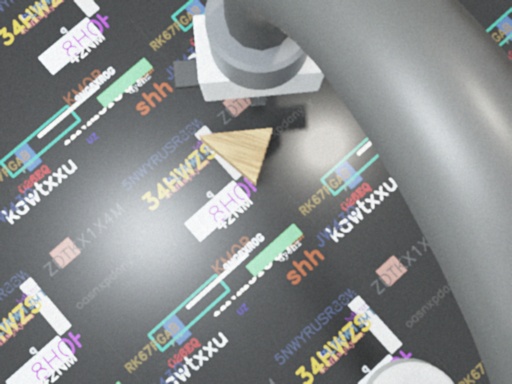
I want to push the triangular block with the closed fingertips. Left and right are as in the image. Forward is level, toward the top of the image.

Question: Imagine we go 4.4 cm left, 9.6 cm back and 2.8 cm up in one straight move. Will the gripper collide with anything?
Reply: Yes.
